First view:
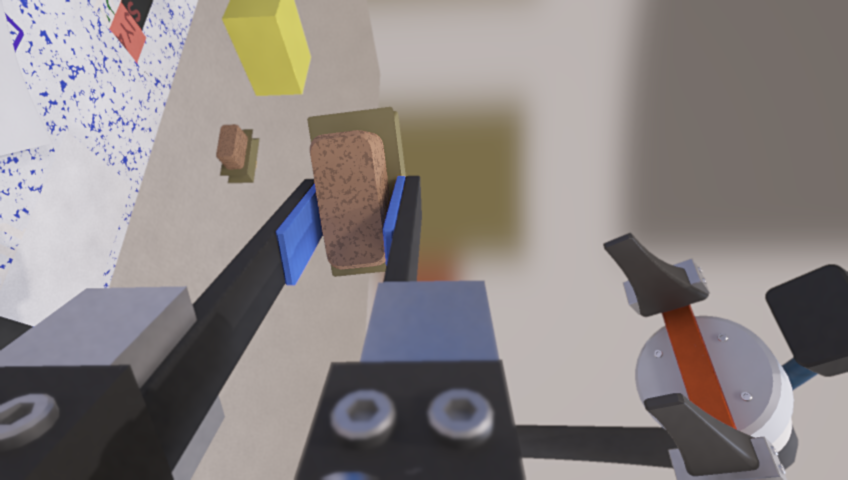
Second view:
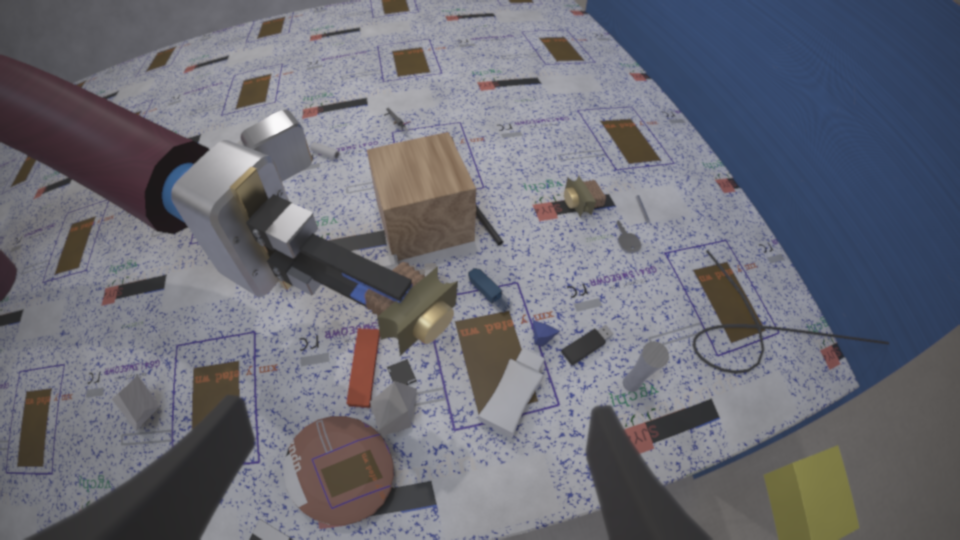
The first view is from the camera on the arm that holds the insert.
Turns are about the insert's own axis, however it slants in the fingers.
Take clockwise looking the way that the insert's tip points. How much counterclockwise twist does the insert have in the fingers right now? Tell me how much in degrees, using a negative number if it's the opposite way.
+5
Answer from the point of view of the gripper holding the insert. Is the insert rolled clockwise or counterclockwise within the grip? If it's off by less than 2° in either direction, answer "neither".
counterclockwise
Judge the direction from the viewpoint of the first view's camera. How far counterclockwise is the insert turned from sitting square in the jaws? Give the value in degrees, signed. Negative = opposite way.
+5
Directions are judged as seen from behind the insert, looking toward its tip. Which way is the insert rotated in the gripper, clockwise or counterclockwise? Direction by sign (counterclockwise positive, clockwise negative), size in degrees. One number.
+5
